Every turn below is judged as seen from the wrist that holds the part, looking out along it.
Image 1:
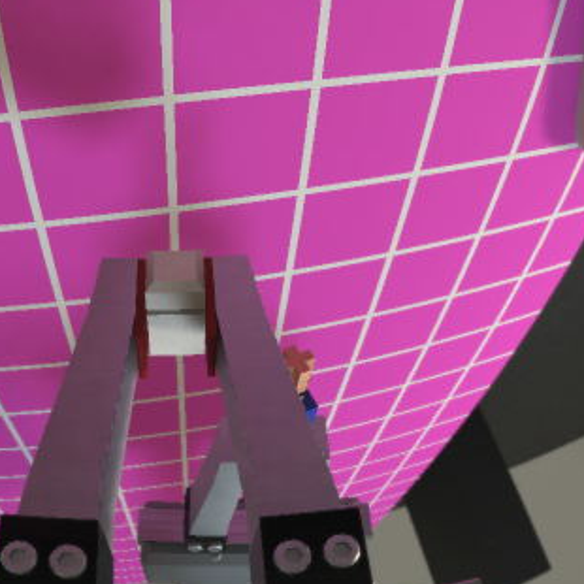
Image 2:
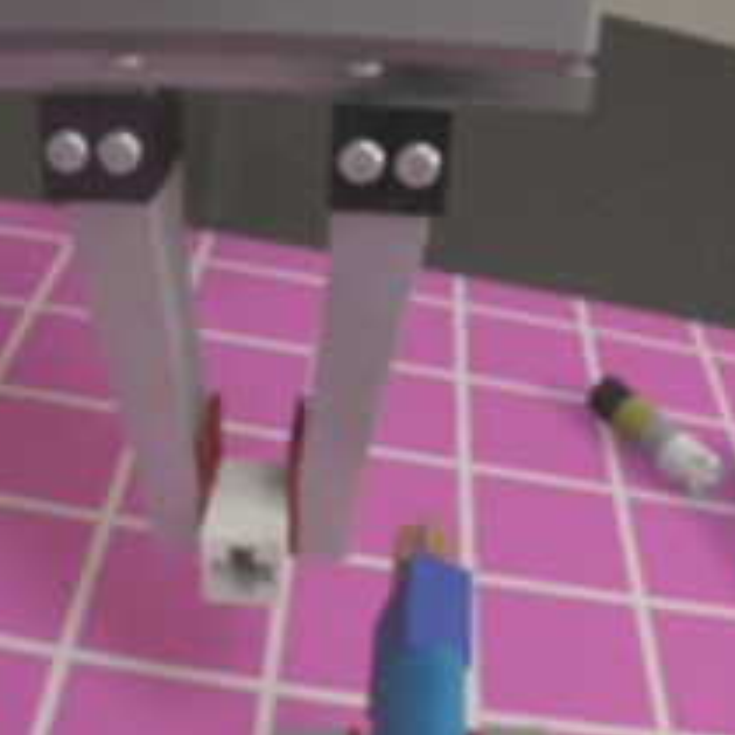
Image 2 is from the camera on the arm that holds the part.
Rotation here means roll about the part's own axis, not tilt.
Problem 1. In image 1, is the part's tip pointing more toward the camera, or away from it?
toward

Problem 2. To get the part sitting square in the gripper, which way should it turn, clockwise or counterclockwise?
counterclockwise
